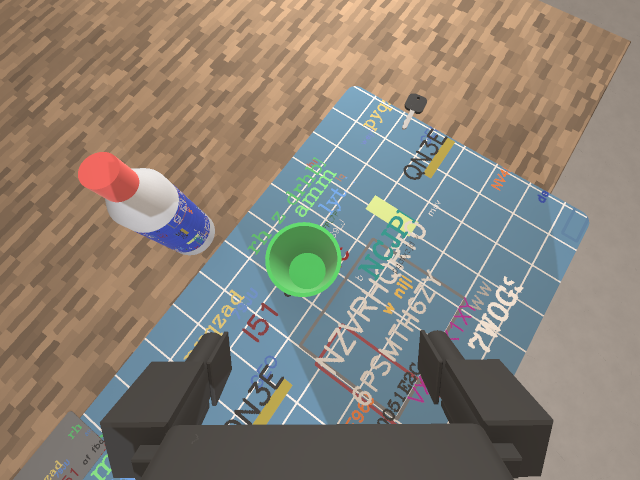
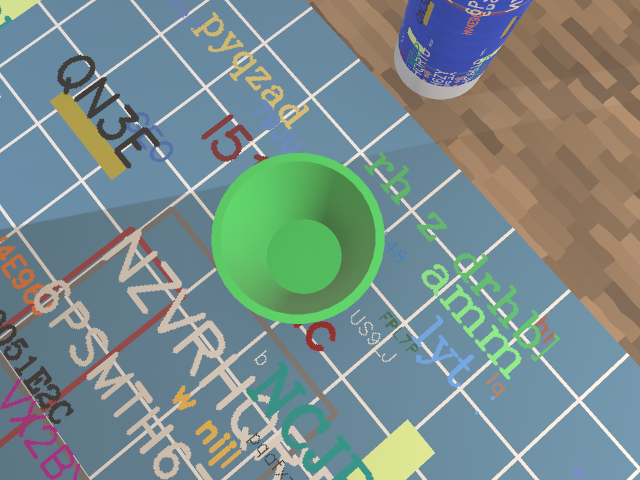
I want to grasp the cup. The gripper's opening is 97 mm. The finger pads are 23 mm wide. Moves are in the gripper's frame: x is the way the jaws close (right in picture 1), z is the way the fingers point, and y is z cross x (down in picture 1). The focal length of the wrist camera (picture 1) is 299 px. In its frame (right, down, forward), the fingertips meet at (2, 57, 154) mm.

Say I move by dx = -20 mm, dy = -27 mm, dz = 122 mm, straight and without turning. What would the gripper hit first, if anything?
Nothing
